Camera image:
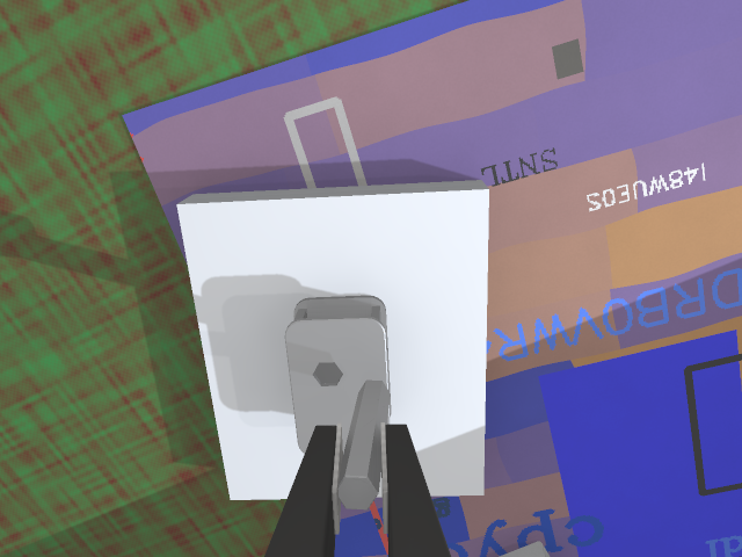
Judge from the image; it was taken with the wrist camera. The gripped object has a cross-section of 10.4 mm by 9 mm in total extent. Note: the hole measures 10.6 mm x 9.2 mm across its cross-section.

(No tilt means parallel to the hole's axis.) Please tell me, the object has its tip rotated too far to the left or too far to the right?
Too far to the right.

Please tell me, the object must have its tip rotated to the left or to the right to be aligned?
To the left.

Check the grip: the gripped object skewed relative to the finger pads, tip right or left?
Right

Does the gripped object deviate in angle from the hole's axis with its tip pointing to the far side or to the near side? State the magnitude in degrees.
5.5° to the far side

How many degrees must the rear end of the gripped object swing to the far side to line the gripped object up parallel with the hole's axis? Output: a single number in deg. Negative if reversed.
5.5
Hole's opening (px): (327, 374)
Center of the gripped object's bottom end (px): (374, 392)
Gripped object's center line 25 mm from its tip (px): (367, 432)
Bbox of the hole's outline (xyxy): [313, 362, 342, 386]
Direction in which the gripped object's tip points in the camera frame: [0.09, -0.25, 0.96]
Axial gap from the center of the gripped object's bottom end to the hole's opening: 11 mm
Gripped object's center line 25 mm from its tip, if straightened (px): (371, 441)
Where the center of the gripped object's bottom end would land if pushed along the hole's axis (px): (375, 375)
